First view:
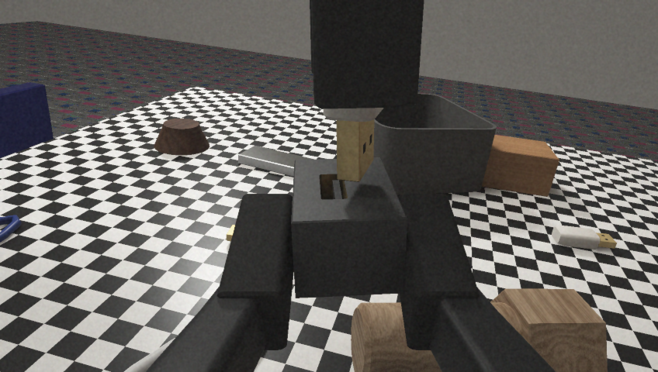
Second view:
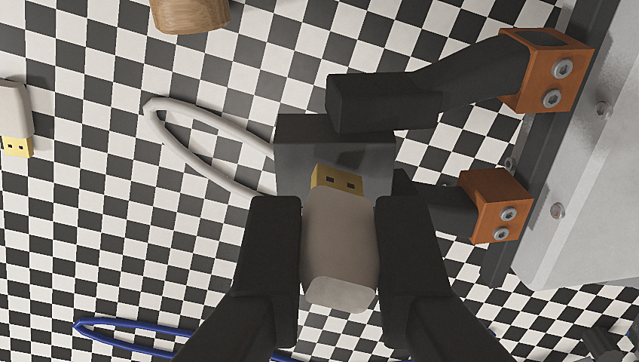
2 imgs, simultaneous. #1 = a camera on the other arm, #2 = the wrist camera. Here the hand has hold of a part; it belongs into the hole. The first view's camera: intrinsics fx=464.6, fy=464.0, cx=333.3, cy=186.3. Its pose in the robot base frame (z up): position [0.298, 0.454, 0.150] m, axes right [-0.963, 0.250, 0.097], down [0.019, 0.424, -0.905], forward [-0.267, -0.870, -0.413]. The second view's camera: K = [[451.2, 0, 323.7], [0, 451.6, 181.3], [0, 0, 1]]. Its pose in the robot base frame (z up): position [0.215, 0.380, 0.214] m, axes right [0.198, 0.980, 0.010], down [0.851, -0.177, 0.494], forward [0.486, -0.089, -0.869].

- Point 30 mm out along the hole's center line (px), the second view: (338, 268)
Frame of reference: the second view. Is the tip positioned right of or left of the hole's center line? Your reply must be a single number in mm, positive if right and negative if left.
0
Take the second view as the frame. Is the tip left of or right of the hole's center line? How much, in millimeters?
0 mm
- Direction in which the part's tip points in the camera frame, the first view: [0.01, 0.91, 0.41]
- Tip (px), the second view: (336, 176)
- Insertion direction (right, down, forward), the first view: [0.01, 0.91, 0.41]
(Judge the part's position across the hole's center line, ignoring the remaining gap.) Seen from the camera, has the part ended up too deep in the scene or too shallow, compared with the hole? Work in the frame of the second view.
Too shallow
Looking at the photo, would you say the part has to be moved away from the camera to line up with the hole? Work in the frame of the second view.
Yes
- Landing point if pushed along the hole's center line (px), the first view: (356, 185)
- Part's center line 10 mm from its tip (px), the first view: (356, 121)
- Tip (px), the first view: (356, 169)
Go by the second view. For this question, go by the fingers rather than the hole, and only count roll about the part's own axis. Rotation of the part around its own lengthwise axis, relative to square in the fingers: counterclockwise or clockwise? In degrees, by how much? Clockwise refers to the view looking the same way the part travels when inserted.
20 degrees clockwise
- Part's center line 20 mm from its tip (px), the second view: (338, 229)
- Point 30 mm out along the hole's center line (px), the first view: (330, 29)
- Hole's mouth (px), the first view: (332, 185)
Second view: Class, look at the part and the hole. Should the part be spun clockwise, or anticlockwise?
anticlockwise
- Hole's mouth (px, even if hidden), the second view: (336, 183)
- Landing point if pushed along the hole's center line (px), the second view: (336, 168)
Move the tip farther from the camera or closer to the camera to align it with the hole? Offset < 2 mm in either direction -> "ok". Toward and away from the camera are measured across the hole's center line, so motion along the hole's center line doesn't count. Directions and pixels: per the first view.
ok
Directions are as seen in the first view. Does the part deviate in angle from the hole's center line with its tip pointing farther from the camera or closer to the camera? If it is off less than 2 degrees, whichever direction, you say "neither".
neither
